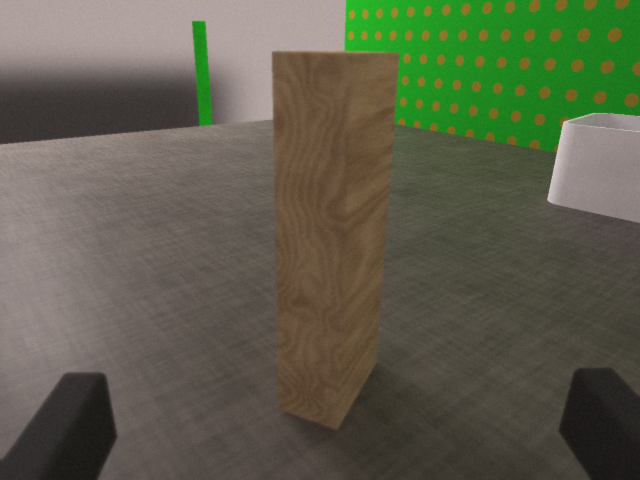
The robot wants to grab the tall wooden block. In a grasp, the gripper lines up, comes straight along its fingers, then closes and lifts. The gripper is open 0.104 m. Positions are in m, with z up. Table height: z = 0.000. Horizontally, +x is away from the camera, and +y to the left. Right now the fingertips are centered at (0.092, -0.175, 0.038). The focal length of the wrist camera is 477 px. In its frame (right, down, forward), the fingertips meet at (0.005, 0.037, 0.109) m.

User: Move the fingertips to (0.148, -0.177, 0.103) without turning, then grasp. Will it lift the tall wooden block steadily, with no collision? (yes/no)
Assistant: yes
